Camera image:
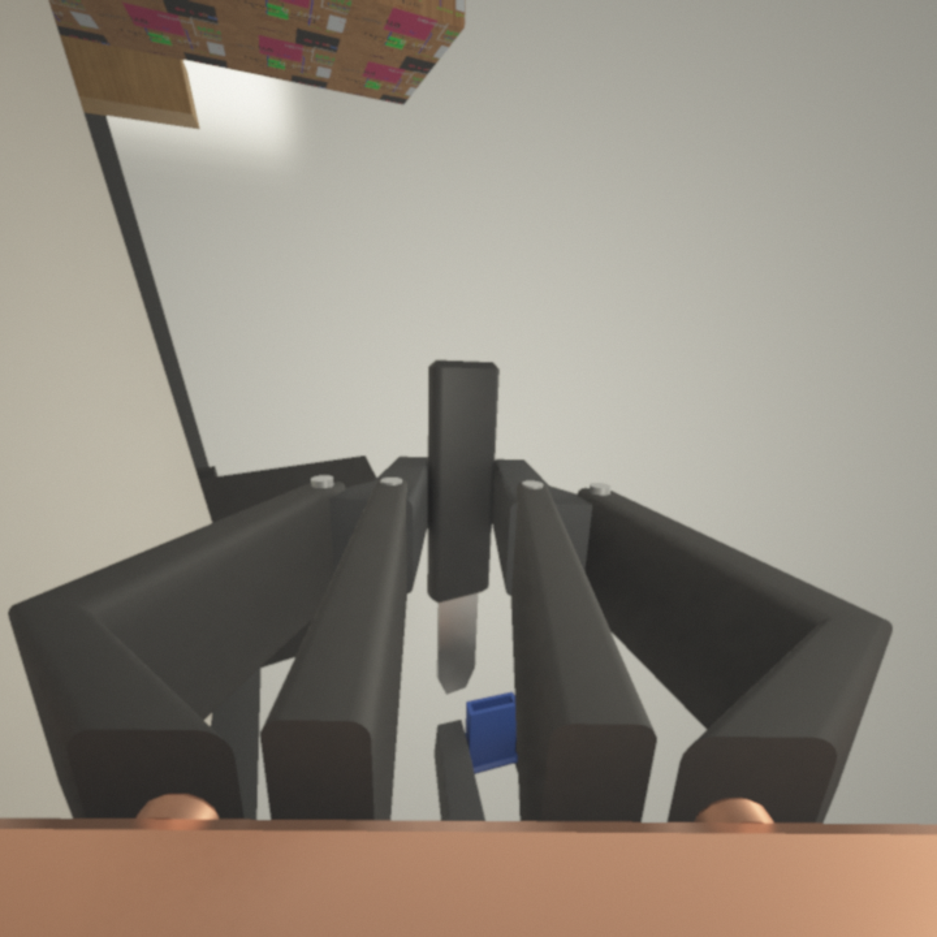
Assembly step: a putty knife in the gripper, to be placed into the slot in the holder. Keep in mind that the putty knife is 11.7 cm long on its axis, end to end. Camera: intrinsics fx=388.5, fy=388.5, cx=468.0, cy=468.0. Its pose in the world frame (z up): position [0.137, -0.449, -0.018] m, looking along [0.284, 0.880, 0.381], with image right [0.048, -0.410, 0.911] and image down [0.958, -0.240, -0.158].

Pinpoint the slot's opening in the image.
[492, 703]
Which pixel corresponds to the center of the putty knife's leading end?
[455, 690]
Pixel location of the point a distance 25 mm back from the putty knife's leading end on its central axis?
[457, 631]
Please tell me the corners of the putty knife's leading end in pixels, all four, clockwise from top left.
[445, 693], [464, 686], [465, 687], [446, 694]
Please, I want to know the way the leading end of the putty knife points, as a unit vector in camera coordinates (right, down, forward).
[-0.03, 0.97, 0.25]
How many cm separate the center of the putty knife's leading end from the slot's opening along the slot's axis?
0.98 cm
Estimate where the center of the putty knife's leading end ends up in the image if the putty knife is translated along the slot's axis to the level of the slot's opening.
[455, 711]
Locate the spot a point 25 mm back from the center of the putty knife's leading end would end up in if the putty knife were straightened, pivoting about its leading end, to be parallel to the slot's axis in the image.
[457, 631]
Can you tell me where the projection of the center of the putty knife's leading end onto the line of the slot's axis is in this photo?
[493, 682]
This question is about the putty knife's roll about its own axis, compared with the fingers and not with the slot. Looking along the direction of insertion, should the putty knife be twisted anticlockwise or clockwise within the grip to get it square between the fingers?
clockwise
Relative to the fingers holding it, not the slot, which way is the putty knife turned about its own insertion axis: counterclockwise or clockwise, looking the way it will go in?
Counterclockwise
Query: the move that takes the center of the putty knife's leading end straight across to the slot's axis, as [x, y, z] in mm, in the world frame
[1.3, -1.8, 14.7]
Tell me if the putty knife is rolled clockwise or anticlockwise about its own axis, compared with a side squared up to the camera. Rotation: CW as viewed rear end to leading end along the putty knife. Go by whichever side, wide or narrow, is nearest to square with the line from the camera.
Anticlockwise
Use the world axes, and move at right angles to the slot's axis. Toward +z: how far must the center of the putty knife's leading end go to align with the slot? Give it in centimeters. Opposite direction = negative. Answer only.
1.47
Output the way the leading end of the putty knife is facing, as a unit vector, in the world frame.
[1.00, 0.00, -0.09]
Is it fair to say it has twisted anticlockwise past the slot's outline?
Yes
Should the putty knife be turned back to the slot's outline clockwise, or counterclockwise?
clockwise
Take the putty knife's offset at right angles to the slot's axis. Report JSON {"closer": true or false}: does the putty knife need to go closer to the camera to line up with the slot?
{"closer": false}
